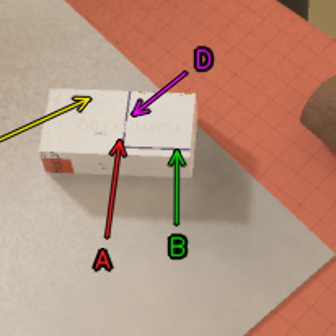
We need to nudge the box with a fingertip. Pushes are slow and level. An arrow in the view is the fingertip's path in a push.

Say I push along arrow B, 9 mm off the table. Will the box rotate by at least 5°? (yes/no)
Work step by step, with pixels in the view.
The push goes from (176, 223) to (177, 151).
In the view, it goes mostly up.
The center of mass is at (120, 132).
The push's line passes right of the center of mass.
Pushing up, right of the center of mass, turns it counterclockwise.
Answer: yes
